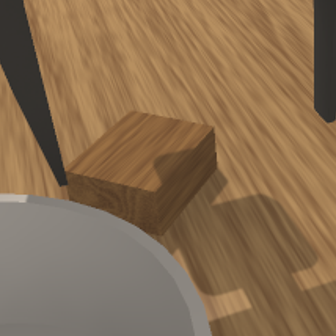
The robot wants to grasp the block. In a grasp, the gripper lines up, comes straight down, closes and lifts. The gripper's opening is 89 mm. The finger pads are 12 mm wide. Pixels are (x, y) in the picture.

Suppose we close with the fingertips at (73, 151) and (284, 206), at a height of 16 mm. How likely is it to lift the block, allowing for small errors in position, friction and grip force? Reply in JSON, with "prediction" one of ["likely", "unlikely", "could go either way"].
{"prediction": "likely"}
